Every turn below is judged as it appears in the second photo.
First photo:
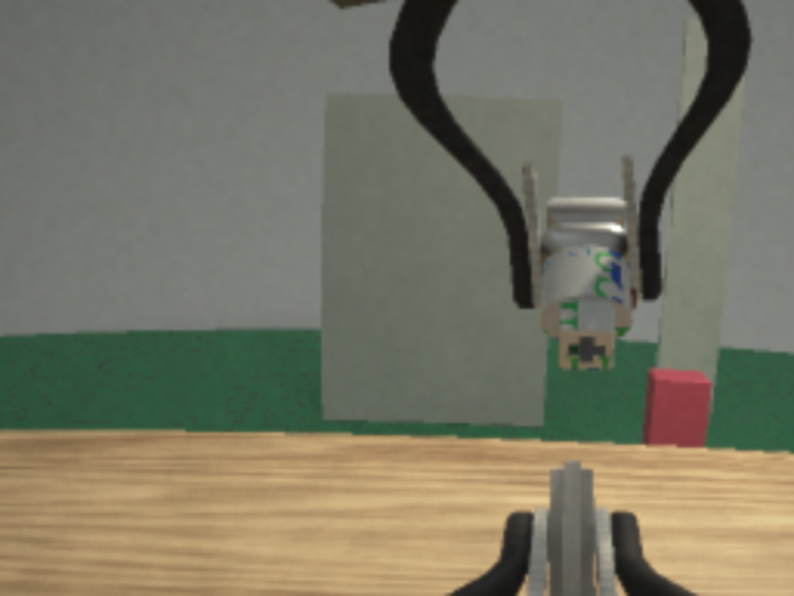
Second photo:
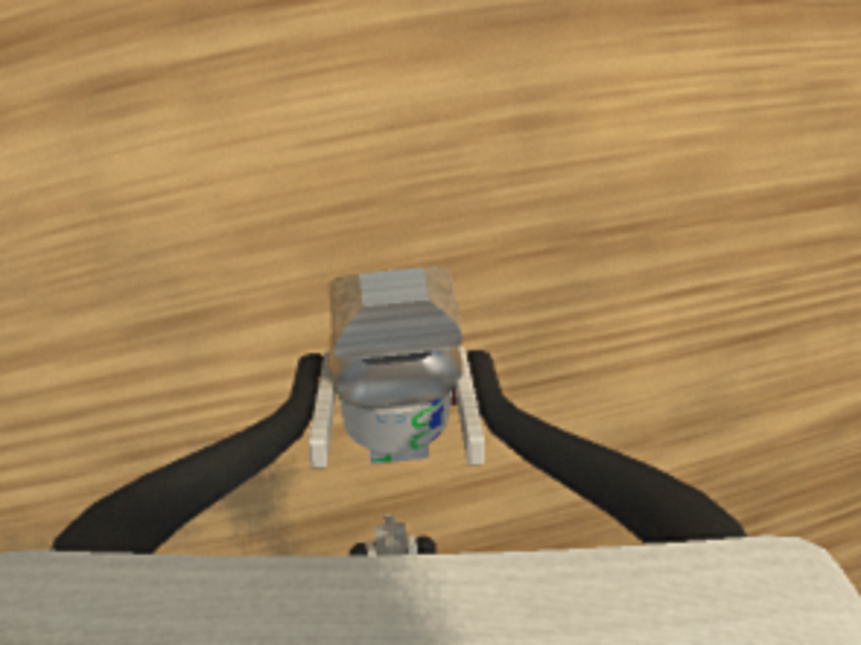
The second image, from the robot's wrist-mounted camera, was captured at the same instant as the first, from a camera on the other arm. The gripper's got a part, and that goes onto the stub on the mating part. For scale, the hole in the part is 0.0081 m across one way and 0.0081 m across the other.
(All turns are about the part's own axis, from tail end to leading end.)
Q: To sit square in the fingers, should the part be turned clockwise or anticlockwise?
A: clockwise
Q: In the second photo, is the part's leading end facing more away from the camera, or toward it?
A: away
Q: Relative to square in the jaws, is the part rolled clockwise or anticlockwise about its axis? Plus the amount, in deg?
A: anticlockwise, 5.9°
